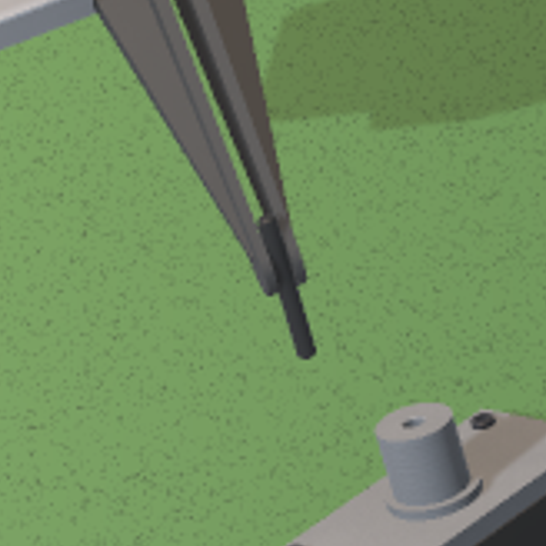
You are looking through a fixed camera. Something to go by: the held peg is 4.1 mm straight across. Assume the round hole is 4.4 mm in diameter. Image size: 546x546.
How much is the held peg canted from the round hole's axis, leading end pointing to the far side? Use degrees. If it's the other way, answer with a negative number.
0
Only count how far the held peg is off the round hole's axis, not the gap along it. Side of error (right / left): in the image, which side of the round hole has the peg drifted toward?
Left
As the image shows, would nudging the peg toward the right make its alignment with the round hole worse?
No
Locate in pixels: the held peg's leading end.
(308, 356)
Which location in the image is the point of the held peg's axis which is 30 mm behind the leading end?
(268, 227)
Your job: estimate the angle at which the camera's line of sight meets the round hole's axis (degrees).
64 degrees
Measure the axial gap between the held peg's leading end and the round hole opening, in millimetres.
22.6 mm
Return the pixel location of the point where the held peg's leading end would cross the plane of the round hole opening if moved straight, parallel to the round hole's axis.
(336, 450)
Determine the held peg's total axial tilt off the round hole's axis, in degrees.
0 degrees
